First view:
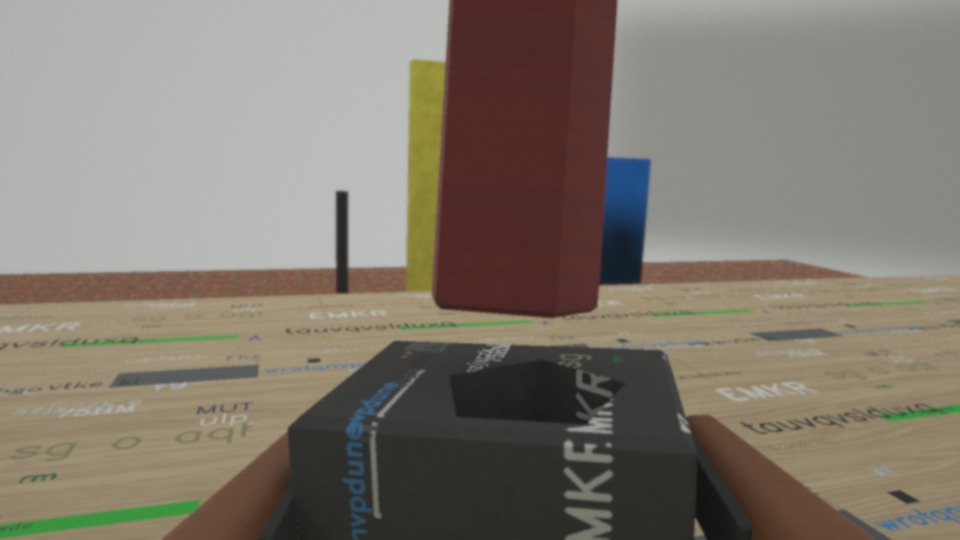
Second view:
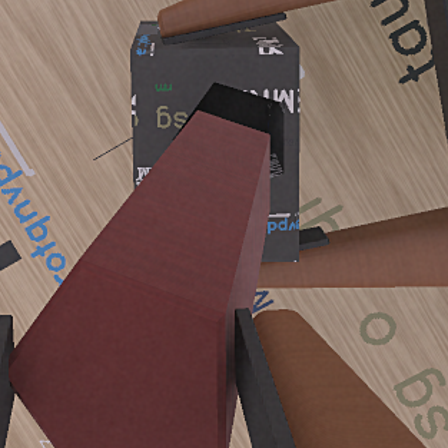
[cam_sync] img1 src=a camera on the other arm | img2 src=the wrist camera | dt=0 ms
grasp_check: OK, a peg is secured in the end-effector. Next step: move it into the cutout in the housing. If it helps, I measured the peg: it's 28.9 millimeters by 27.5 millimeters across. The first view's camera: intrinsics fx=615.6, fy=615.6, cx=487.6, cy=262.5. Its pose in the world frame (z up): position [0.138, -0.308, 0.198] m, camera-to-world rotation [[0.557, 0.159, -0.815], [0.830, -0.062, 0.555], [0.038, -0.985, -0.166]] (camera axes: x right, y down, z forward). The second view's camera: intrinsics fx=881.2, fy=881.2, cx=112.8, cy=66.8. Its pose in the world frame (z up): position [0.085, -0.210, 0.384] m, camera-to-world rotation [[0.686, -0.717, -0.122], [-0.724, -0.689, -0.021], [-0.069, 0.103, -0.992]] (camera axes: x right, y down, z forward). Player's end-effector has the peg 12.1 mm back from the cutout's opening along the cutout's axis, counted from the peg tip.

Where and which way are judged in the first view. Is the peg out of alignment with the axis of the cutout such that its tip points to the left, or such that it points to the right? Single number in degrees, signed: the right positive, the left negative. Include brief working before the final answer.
Tip at x=507, y=307
30 mm back along its center line: x=519, y=125
If it were straight, that would be at x=504, y=121
The difference has a component of 14.4 px to the right
At about 6.24 px/mm, that's 14.4 / 6.24 = 2.3 mm
Its tail end leans asin(2.3 / 30) = 4° that way, so its tip points to the left
Answer: -4
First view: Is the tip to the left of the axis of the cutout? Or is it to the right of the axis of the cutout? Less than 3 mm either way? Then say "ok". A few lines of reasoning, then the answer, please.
Tip at x=507, y=307, cutout at x=531, y=389
Gap along the axis ≈ 12.1 mm
Pushed straight in, it lands at x=508, y=378
Its miss has a component of 22.5 px to the left
Scale that way ≈ 6.14 px/mm
Offset = 22.5 / 6.14 = 3.7 mm
Answer: Left
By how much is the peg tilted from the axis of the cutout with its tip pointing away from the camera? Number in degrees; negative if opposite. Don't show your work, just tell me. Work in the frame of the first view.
-8
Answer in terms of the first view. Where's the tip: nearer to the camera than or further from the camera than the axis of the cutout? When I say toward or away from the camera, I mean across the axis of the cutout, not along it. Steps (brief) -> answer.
The first view: tip at x=507, y=307, cutout at x=531, y=389
The second view: tip at x=218, y=169, cutout at x=233, y=139
Let g be the gap along the axis, d the offset away from the first view's camera, and s the offset to the right in the first view
s ≈ -3.7 mm
In the first view it looks 13.1 mm out along the axis: 0.94 g + 0.35 d + 0.01 s = 13.1
In the second view it looks -5.4 mm across the axis (right is positive): -1.0 d + 0.09 s = -5.4
Solving: g = 12.1 mm, d = 5.1 mm
Answer: Further
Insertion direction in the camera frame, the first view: [0.02, 0.99, 0.15]
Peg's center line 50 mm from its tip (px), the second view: x=190, y=229
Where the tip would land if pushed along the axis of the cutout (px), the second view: x=216, y=156
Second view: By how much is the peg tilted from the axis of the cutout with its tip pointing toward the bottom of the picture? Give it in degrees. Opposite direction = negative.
+3
